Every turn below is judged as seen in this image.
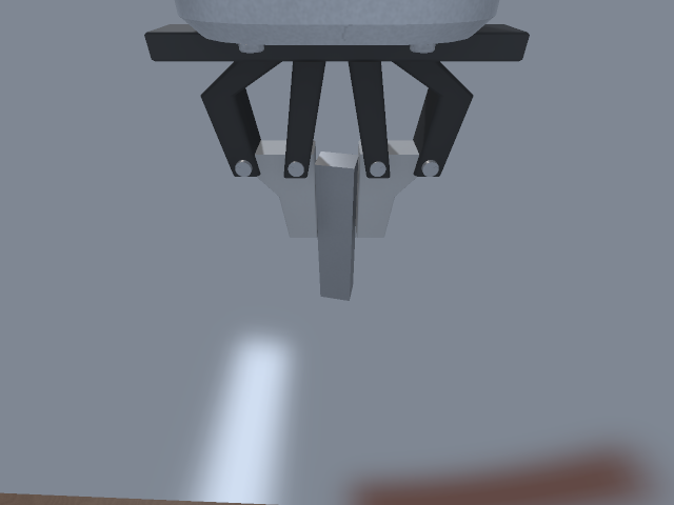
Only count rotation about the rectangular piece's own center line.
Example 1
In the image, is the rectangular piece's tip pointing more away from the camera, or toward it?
away
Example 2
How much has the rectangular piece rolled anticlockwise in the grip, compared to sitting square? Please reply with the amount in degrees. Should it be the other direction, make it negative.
-12
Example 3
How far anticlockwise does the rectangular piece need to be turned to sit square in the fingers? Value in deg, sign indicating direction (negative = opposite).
12
